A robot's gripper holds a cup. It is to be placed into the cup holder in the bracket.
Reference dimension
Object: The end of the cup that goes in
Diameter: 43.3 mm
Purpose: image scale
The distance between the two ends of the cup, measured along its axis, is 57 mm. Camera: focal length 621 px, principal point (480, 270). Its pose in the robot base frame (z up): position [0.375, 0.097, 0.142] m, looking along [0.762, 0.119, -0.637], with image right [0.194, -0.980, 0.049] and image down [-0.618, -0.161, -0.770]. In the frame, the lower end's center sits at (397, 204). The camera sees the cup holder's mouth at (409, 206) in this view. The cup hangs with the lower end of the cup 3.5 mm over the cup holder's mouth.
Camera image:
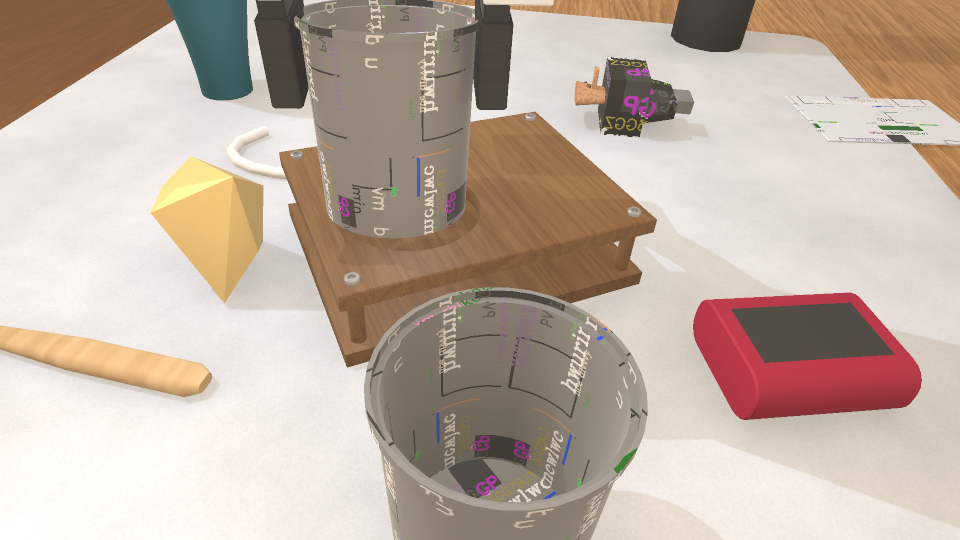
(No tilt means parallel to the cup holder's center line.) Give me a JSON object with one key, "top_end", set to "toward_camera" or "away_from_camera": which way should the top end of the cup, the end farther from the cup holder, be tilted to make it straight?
{"top_end": "toward_camera"}
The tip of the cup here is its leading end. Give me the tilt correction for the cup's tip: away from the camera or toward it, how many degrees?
Away from the camera, 7°
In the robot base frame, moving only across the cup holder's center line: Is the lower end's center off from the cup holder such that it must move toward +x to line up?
Yes
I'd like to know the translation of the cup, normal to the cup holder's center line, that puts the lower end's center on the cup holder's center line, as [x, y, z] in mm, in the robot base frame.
[4.7, -2.5, 0.0]
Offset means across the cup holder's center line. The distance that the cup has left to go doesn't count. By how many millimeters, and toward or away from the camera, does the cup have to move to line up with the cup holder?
4 mm away from the camera.
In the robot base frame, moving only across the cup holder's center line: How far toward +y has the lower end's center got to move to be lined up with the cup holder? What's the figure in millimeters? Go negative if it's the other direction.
-3
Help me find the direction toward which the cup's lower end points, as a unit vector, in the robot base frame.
[-0.12, -0.04, -0.99]
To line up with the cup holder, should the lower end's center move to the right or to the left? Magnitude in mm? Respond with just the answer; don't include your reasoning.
4 mm right
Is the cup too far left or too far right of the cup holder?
left
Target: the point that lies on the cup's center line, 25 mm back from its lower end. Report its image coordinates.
(393, 128)
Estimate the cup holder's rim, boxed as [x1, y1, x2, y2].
[336, 169, 480, 251]
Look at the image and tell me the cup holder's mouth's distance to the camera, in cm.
20.4 cm
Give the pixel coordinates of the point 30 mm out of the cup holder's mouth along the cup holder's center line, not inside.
(406, 121)
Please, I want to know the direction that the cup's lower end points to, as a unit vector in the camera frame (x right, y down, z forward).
[-0.03, 0.84, 0.54]
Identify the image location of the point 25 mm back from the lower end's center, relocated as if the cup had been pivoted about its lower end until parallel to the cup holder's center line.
(393, 132)
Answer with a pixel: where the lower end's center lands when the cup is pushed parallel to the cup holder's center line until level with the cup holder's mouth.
(397, 213)
